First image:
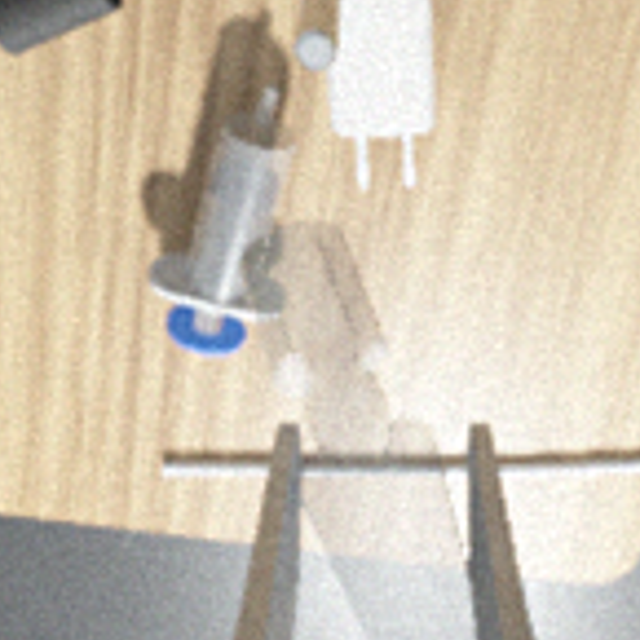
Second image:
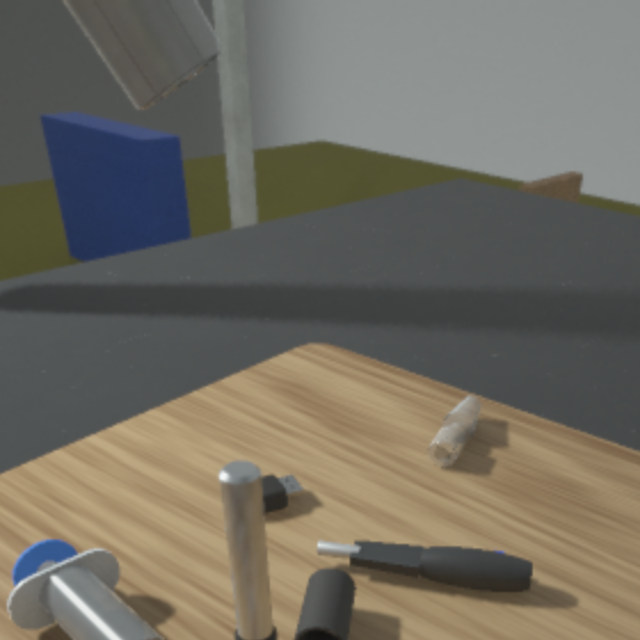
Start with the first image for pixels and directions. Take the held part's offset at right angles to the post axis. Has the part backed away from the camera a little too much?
Yes

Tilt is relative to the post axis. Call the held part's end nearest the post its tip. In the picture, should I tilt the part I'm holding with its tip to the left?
No

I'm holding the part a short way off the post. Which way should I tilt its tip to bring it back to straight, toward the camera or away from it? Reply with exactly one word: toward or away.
away

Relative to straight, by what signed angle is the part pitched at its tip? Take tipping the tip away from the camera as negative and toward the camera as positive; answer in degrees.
+22°
